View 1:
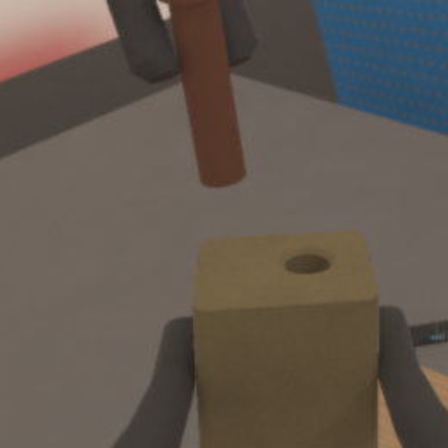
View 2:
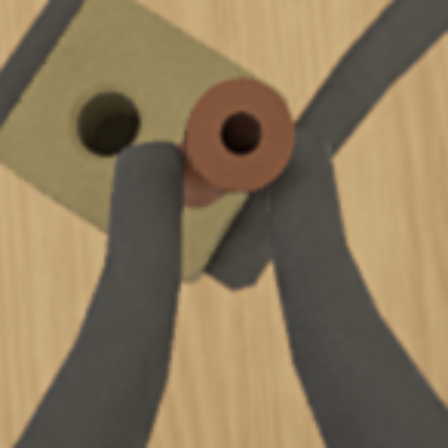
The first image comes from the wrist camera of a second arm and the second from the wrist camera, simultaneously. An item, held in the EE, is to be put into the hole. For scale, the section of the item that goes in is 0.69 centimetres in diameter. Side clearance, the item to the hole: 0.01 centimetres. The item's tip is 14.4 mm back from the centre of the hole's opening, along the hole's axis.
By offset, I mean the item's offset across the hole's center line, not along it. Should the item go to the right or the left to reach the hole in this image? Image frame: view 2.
The left

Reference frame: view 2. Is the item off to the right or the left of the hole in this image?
The right

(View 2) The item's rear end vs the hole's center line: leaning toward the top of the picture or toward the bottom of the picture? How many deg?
up, 1.4°

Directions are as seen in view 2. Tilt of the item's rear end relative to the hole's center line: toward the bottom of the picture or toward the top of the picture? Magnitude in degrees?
up, 1.4°

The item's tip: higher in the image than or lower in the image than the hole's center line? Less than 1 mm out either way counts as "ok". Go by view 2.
lower

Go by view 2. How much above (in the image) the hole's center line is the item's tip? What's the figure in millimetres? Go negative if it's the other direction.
-6
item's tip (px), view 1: [223, 176]
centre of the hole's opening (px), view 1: [307, 260]
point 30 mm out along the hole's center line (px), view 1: [303, 74]
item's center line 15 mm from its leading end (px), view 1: [207, 84]
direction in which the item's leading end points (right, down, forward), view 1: [0.09, 0.93, 0.35]
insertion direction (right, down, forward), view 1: [0.00, 0.97, 0.25]
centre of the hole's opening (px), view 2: [108, 123]
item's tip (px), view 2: [197, 173]
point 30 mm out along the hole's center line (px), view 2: [86, 86]
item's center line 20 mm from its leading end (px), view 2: [224, 149]
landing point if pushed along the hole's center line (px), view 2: [199, 184]
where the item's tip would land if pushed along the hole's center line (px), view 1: [226, 264]

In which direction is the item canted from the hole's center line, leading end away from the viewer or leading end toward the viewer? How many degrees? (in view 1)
away, 5.2°

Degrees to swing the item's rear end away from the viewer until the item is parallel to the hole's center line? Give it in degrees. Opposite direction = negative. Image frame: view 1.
5.2
